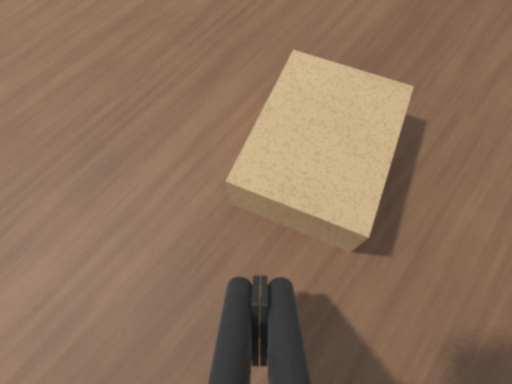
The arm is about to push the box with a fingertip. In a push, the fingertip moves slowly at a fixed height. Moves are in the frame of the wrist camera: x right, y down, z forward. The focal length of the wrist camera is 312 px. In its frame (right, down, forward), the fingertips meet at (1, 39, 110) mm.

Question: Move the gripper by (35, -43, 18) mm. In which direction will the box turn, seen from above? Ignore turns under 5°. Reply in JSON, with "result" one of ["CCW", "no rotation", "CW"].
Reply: {"result": "CCW"}

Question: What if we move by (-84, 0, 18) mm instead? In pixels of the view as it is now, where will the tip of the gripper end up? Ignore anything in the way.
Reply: (55, 287)

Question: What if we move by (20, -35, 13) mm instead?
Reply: (310, 203)

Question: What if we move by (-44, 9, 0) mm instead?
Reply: (136, 329)
